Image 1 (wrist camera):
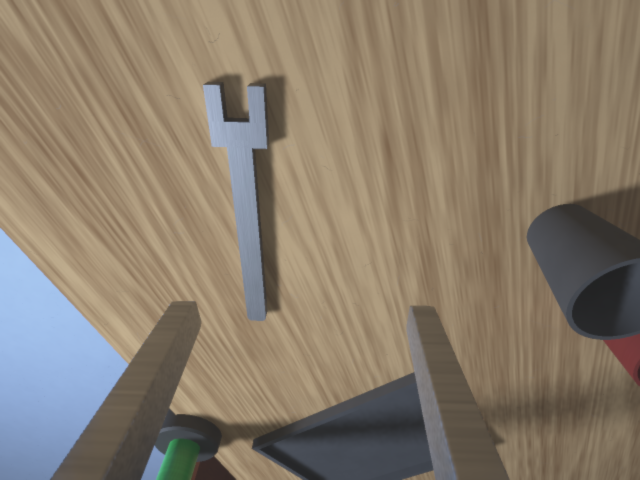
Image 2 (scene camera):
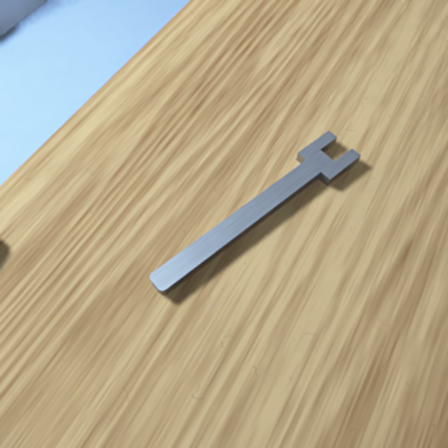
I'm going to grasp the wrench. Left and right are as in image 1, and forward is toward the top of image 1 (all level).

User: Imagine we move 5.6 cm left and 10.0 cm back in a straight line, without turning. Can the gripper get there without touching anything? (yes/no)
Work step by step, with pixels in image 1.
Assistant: Path of the gripper's tip: (302, 314) to (191, 460)
Height above the table: 18.4 cm to 18.4 cm
Nothing is in the way.
Answer: yes
